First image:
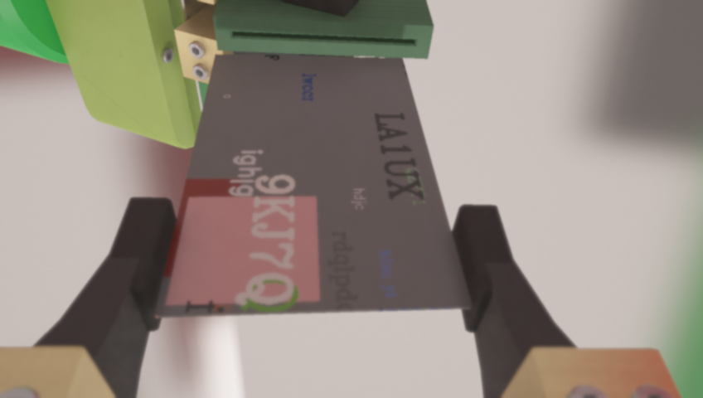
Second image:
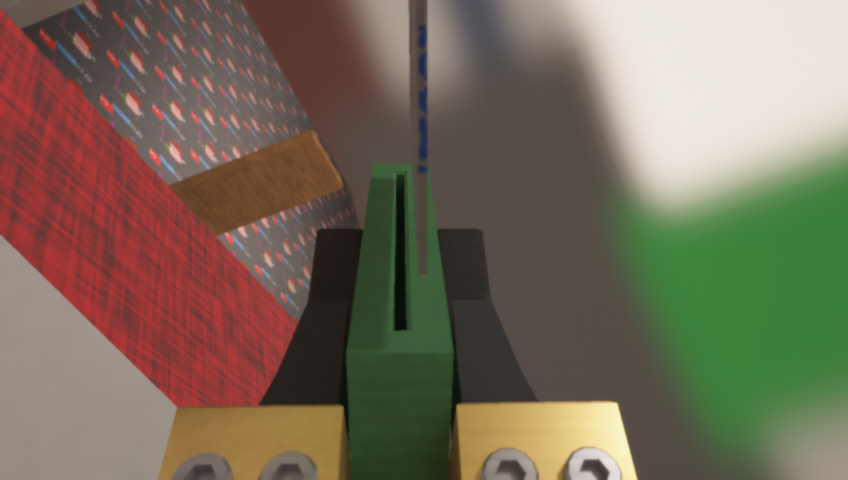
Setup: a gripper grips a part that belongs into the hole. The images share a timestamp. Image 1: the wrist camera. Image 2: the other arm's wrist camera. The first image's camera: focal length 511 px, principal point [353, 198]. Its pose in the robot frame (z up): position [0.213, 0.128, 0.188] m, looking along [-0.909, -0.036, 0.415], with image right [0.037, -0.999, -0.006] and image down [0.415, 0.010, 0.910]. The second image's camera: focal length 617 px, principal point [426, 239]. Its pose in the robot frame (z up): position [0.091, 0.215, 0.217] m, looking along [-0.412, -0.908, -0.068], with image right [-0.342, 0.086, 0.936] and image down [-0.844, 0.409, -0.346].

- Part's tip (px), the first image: [310, 57]
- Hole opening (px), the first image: [324, 38]
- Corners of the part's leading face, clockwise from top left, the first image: [220, 53], [398, 57], [397, 60], [220, 56]
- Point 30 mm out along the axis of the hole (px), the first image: [323, 96]
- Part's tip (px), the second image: [416, 193]
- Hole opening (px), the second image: [400, 228]
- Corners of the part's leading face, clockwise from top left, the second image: [410, 149], [415, 149], [427, 270], [418, 270]
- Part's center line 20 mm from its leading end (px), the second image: [415, 41]
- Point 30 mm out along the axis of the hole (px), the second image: [400, 13]
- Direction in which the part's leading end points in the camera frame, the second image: [0.00, 0.93, 0.37]
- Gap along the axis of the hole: 7.0 mm
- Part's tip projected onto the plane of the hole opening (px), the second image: [415, 239]
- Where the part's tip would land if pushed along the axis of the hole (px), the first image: [311, 44]

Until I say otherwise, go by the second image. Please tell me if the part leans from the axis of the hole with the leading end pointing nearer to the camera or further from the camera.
Nearer

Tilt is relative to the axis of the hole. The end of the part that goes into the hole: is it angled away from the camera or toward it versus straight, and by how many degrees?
Toward the camera, 2°

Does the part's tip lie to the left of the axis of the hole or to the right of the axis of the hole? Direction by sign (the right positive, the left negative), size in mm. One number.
2.3

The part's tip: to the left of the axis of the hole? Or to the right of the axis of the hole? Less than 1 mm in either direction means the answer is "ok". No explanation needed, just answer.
Right

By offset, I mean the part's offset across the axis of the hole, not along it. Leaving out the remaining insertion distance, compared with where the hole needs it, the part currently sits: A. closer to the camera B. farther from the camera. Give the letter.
A

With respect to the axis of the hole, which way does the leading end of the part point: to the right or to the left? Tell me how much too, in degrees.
Right, 1°

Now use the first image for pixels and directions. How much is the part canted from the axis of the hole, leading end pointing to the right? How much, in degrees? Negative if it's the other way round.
-2

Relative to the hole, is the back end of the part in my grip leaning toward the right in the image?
Yes

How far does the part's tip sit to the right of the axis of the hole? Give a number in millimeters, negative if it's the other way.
-3.9
